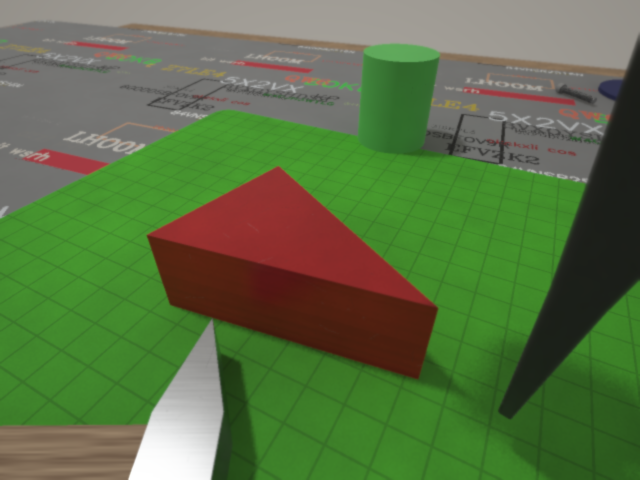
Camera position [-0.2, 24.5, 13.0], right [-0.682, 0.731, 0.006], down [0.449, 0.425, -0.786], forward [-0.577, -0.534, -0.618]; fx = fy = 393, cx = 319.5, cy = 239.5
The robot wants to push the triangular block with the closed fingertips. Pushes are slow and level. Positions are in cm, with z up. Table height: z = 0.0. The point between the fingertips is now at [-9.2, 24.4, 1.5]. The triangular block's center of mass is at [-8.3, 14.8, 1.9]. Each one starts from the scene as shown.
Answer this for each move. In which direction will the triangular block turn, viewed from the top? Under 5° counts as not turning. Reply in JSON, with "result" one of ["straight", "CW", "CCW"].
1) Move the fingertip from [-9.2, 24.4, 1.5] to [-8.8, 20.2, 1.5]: {"result": "straight"}
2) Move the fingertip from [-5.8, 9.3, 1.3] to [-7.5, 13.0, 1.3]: {"result": "straight"}
